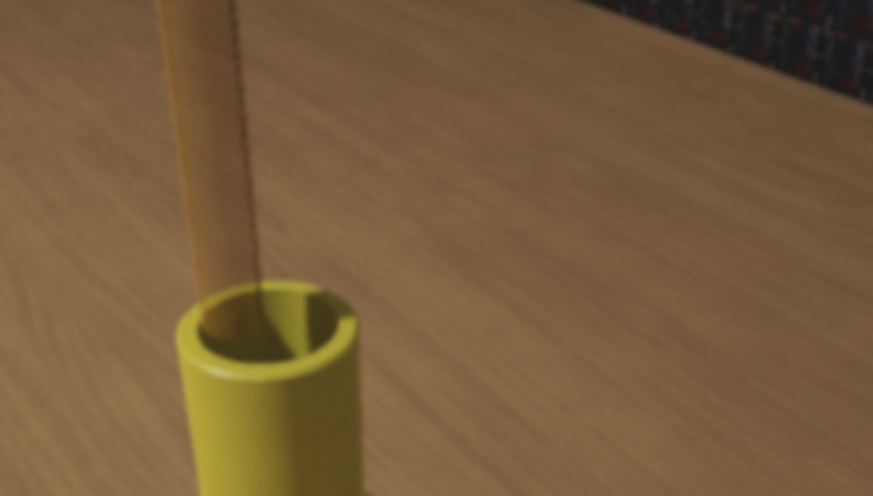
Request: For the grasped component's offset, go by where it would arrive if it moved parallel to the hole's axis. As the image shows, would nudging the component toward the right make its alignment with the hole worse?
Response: No
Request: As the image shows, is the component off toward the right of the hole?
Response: No
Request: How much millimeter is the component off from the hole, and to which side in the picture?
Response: 3.7 mm to the left
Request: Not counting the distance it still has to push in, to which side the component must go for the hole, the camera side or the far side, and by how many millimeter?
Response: To the camera side, 1.1 mm.
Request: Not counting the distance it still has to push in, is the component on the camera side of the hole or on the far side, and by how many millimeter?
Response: On the far side, 1.1 mm.
